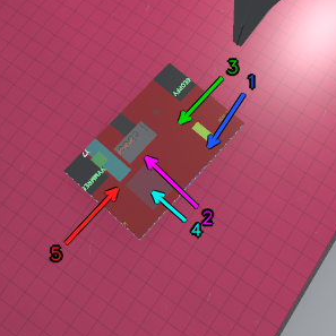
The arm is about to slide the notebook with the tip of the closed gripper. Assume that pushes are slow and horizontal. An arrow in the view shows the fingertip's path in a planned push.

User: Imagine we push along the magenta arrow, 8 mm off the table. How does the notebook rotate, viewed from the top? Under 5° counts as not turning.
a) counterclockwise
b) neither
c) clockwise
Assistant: c
